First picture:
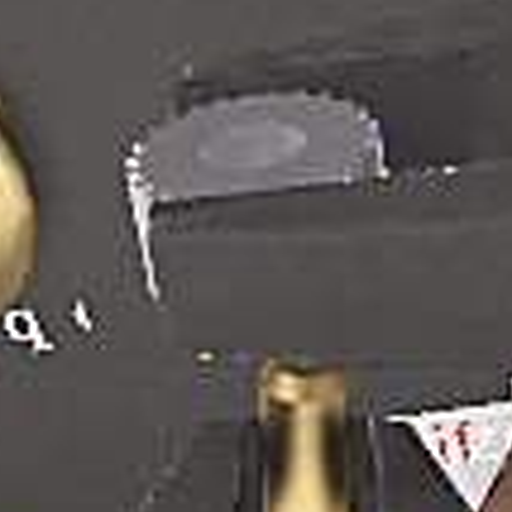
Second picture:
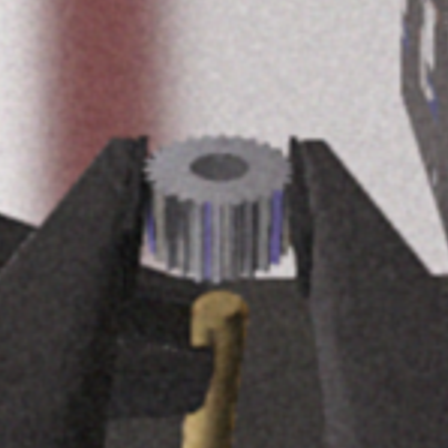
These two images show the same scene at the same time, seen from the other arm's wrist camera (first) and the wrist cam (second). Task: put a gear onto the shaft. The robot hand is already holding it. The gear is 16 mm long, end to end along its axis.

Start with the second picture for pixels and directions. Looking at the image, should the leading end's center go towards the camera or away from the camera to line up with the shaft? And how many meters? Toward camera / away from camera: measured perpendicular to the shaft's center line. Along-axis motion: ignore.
0.0035 m towards
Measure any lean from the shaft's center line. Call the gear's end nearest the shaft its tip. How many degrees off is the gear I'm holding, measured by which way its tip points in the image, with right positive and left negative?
4°
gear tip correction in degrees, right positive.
-4
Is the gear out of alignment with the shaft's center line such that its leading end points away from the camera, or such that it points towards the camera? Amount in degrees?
7 degrees towards
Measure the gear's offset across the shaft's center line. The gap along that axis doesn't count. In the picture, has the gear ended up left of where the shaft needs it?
Yes
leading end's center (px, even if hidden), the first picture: (273, 271)
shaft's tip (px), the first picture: (306, 363)
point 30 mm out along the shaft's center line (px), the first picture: (305, 125)
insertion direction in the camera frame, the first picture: [0.00, 0.89, 0.45]
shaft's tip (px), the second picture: (222, 303)
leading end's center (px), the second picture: (219, 240)
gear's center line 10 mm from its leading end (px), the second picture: (219, 195)
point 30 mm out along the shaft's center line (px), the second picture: (234, 180)
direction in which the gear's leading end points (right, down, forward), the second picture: [-0.01, 0.94, 0.33]
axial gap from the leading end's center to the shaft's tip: 0.0130 m
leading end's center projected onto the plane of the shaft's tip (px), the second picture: (214, 290)
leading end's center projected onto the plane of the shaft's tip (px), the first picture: (274, 370)
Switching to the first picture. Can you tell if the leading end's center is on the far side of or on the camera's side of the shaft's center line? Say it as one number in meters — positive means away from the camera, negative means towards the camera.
-0.0014
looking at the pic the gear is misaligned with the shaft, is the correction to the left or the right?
to the right
